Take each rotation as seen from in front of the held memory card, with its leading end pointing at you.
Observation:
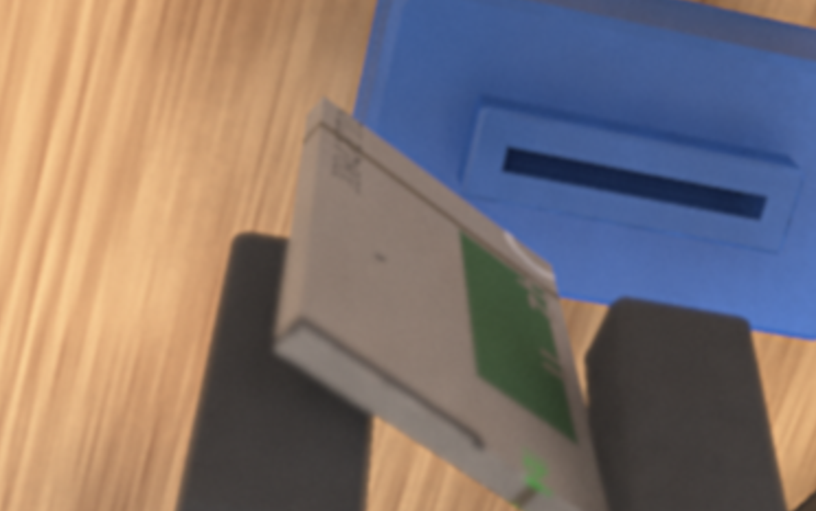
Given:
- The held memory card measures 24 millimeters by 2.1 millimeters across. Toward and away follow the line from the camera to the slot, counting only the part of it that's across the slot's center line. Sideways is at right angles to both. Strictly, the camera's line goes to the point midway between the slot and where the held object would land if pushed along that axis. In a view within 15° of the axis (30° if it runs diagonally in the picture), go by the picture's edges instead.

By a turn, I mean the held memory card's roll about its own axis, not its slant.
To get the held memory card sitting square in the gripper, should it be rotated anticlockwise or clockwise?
clockwise
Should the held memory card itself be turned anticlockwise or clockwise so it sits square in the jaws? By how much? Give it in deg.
clockwise, 28°
